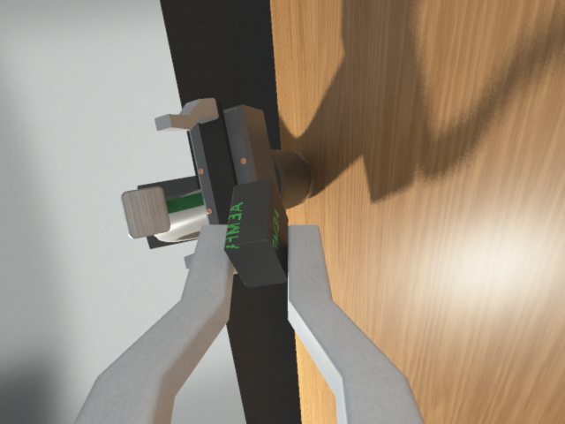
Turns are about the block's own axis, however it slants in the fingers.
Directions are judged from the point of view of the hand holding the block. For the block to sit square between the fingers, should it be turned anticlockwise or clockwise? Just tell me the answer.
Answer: clockwise
